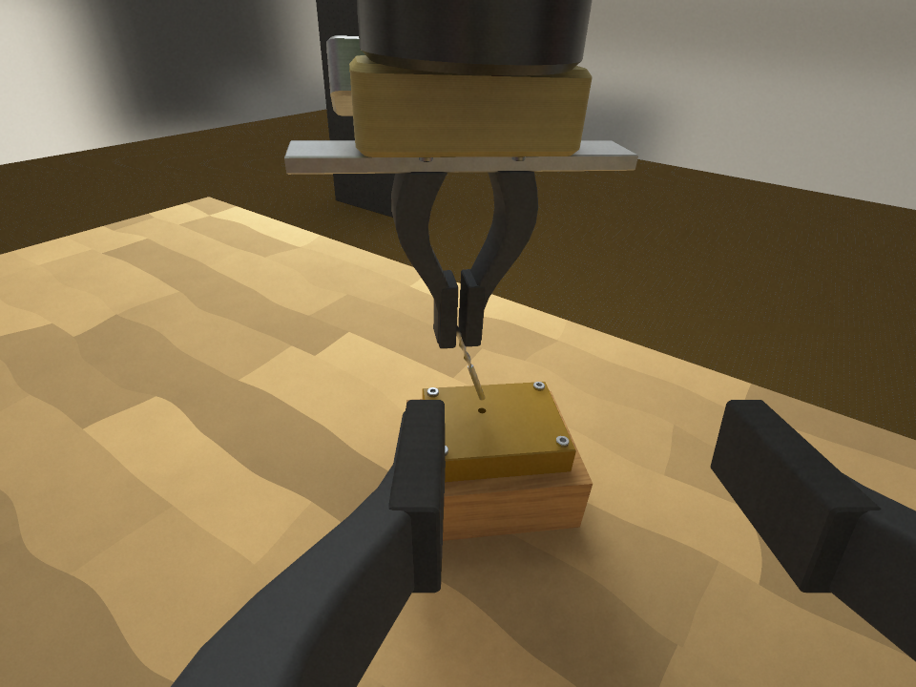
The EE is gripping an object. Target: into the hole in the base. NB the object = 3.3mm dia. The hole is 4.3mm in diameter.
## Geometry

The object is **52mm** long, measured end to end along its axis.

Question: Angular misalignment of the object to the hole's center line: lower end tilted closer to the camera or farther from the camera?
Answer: Farther

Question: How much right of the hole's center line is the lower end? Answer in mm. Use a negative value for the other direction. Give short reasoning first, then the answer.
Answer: Lower end at (482, 398), hole at (482, 410)
Gap along the axis ≈ 7.4 mm
Pushed straight in, it lands at (481, 409)
Its miss has a component of 0.7 px left
Scale that way ≈ 1.87 px/mm
Offset = 0.7 / 1.87 = 0.4 mm
Answer: -0.4

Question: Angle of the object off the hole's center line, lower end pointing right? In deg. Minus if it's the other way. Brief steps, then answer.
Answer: Lower end at (482, 398)
30 mm back along its center line: (466, 355)
If it were straight, that would be at (486, 352)
The difference has a component of 20.0 px left
At about 2.03 px/mm, that's 20.0 / 2.03 = 9.9 mm
Its top leans asin(9.9 / 30) = 19° that way, so its lower end points right
Answer: 19

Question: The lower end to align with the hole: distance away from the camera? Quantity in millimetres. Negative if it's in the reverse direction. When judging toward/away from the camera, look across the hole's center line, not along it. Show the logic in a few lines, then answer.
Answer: Lower end at (482, 398), hole at (482, 410)
Gap along the axis ≈ 7.4 mm
Pushed straight in, it lands at (481, 409)
Its miss has a component of 1.6 px farther from the camera
Scale that way ≈ 1.26 px/mm
Offset = 1.6 / 1.26 = 1.3 mm
Answer: -1.3
